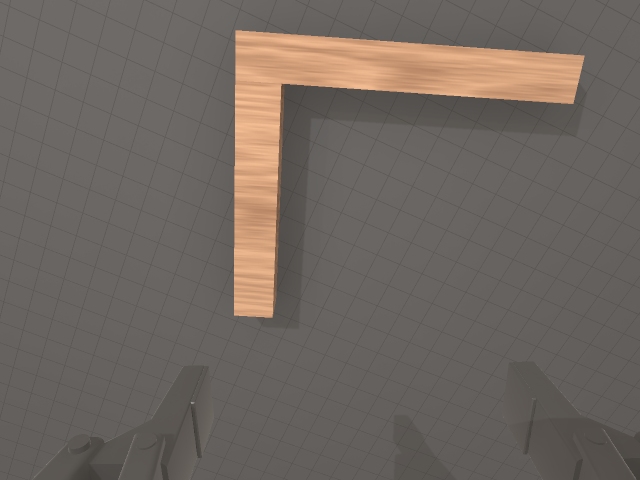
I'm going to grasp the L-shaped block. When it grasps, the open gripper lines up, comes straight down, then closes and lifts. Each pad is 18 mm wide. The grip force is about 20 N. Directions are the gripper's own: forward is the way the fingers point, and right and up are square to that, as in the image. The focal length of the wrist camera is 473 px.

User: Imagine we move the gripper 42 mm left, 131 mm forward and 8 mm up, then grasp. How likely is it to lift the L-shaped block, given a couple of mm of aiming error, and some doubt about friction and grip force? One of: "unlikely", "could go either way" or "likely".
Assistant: likely

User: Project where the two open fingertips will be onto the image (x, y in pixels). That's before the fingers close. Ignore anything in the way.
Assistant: (185, 230) and (343, 228)

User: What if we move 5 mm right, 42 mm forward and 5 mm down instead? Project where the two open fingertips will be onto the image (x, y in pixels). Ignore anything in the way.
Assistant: (248, 332) and (476, 329)

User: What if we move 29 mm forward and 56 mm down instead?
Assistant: (240, 463) and (460, 460)

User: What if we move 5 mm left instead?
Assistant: (194, 392) and (487, 388)
